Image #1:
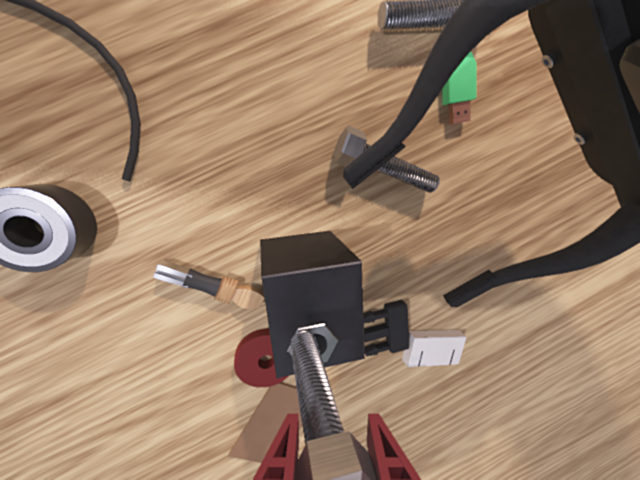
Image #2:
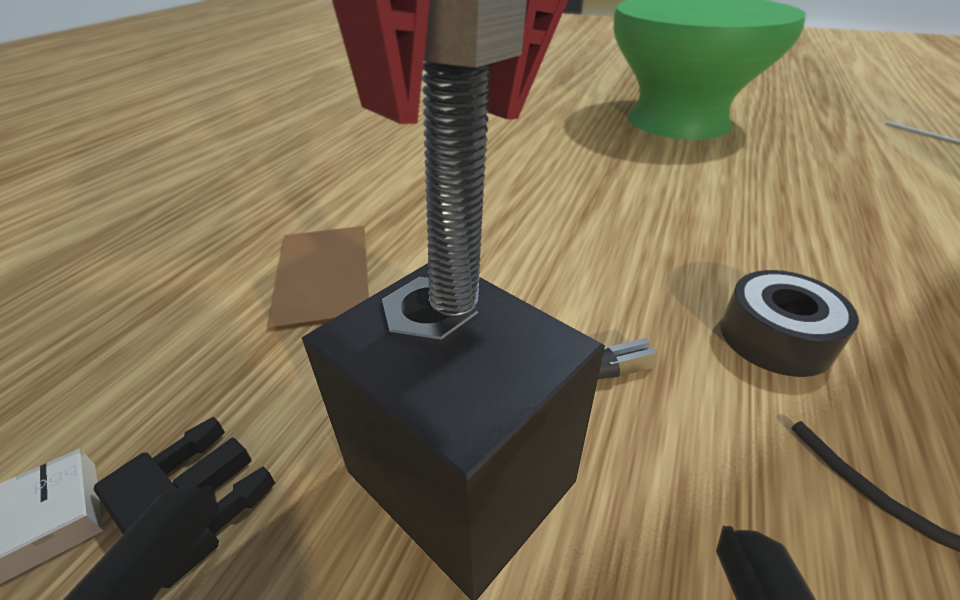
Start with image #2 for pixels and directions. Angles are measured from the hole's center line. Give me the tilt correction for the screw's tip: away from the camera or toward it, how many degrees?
Toward the camera, 2°
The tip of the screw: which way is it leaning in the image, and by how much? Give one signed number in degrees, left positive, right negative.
3°
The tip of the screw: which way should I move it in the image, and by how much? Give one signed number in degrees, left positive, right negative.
-3°
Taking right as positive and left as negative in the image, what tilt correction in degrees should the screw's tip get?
3°
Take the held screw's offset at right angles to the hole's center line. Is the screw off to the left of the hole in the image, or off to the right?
It's off to the right.
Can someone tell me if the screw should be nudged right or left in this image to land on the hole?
It should be nudged left.
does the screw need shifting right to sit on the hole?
no
